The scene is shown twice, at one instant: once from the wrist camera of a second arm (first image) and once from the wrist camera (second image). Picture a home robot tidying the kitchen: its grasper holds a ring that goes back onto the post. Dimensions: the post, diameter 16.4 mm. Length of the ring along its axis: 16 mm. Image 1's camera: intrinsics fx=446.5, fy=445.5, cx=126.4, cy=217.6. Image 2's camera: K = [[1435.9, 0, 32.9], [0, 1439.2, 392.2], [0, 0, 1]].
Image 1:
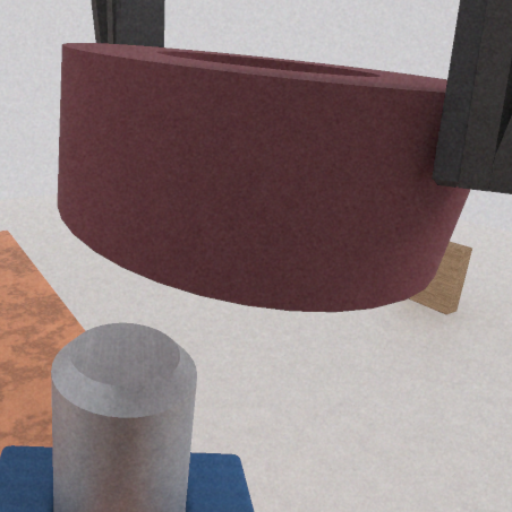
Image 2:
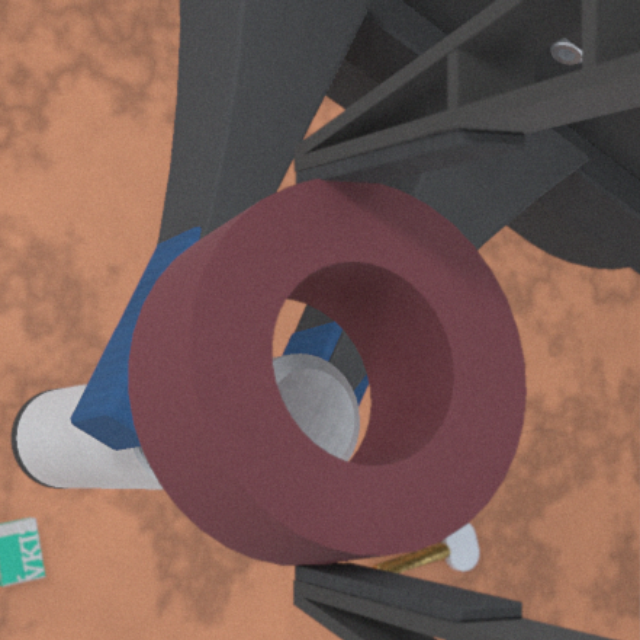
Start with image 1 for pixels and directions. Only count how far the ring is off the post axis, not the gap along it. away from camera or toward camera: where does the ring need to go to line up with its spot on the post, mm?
toward camera, 5 mm
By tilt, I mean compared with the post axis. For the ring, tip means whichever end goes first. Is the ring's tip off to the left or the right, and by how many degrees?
The left, 4.1°
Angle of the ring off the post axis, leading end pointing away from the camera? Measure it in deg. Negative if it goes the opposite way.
5.9
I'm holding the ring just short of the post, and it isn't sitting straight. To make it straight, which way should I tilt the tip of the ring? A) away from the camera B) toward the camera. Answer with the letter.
B
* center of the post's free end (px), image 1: [124, 350]
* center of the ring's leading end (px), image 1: [233, 211]
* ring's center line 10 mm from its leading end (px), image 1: [251, 120]
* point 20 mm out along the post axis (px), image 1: [131, 175]
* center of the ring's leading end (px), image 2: [288, 391]
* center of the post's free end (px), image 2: [310, 419]
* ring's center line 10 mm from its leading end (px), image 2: [335, 373]
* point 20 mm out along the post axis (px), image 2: [403, 411]
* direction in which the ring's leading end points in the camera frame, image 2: [-0.32, 0.18, 0.93]
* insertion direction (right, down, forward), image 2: [-0.33, 0.06, 0.94]
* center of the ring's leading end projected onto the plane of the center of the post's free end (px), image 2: [224, 398]
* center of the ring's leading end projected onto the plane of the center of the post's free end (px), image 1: [220, 336]
